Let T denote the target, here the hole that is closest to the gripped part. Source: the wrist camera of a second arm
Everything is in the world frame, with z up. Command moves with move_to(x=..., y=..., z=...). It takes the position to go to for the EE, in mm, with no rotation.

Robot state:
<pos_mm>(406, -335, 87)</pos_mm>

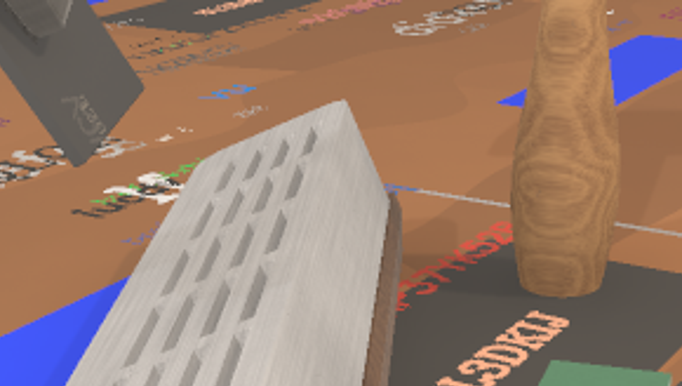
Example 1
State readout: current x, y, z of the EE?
(406, -335, 87)
